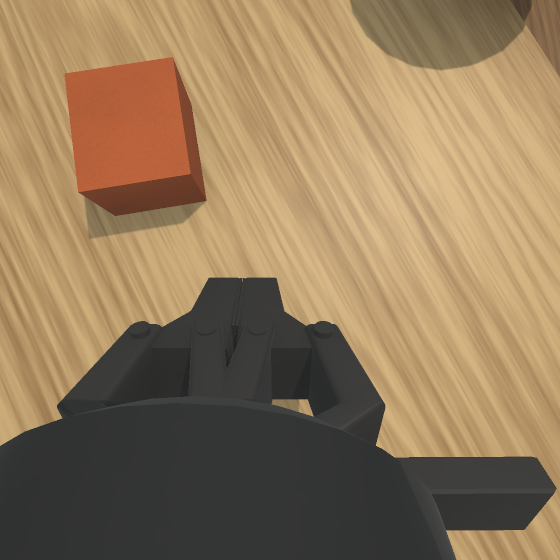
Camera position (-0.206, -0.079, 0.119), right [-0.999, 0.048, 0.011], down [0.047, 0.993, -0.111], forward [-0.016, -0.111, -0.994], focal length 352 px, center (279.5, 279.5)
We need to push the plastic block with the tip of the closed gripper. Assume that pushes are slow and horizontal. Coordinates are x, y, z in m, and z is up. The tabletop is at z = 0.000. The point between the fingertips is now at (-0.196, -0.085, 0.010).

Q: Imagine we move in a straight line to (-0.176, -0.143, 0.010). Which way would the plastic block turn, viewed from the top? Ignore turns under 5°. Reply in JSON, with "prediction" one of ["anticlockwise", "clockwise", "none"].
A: {"prediction": "anticlockwise"}

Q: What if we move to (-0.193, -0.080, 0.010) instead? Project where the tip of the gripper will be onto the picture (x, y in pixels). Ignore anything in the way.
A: (235, 318)

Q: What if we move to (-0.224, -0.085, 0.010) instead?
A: (334, 297)

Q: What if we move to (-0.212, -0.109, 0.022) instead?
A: (292, 211)
